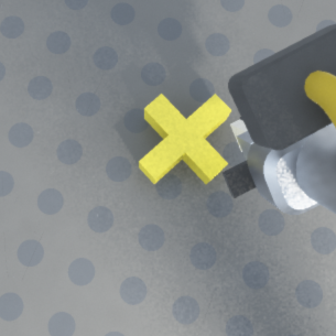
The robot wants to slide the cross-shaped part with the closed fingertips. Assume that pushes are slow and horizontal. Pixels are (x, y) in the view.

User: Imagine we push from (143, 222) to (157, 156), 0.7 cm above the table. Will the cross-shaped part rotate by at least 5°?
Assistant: Yes
